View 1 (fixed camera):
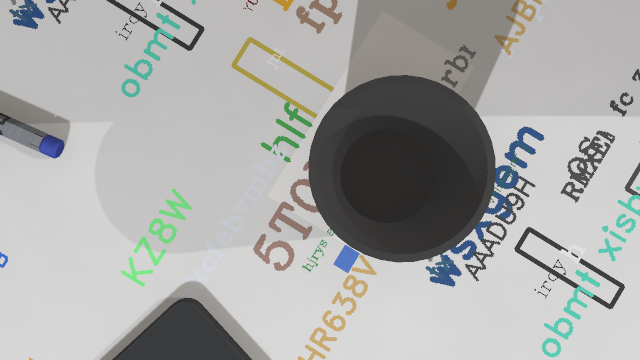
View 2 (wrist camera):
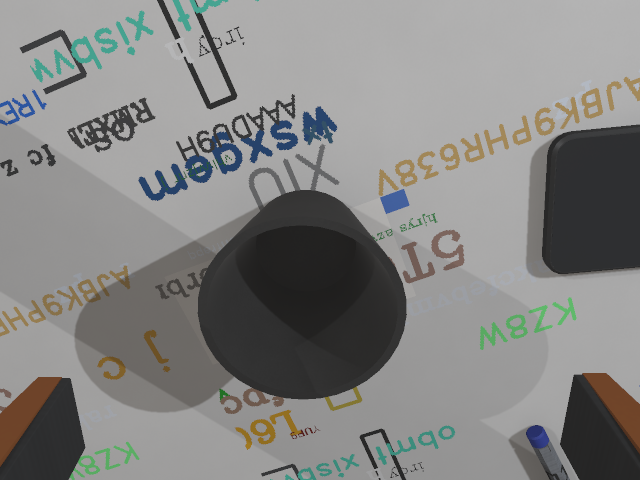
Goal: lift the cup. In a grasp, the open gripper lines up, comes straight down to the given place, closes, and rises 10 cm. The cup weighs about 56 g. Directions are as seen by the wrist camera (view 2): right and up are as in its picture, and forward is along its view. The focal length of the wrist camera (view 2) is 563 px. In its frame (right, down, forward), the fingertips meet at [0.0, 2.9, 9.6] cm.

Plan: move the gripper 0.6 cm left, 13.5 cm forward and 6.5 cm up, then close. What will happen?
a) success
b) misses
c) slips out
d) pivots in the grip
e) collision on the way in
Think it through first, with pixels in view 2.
Open fingertips: [203, 153] and [406, 151]
Their height above the table: 3.5 cm
Way in: clear.
Between the pads: nothing. They close 0.7 cm to the side of it.
Answer: b

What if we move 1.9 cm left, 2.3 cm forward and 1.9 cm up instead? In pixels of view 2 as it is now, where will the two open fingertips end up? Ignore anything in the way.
[34, 292] and [427, 289]

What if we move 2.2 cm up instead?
[79, 283] and [565, 280]

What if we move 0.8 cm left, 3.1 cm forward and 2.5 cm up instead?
[100, 261] and [468, 258]

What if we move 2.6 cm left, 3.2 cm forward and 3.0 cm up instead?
[23, 239] and [387, 236]
